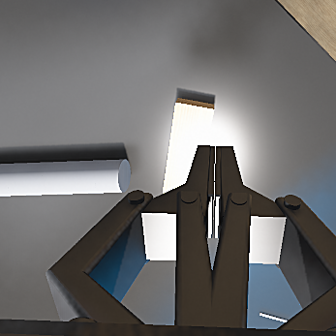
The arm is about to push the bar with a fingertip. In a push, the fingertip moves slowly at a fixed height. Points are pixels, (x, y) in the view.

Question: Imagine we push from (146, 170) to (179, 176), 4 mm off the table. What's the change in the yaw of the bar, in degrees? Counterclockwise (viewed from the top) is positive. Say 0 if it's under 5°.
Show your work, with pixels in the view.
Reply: In the view, it goes mostly right.
The center of mass is at (186, 153).
The push's line passes below the center of mass.
Pushing right, below the center of mass, turns it counterclockwise.
Answer: 21
